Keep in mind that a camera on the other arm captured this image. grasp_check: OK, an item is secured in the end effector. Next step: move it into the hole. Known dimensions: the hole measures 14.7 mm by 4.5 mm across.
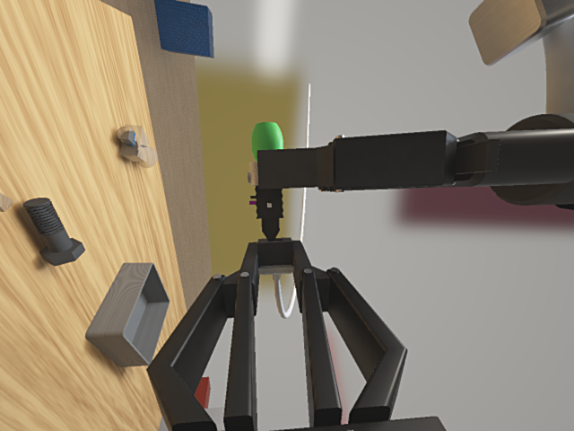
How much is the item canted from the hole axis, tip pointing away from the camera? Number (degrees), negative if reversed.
0
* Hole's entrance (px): [274, 240]
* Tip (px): [271, 239]
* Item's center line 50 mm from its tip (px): [268, 167]
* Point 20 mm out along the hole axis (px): [273, 212]
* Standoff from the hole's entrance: 1.4 mm
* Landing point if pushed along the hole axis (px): [271, 241]
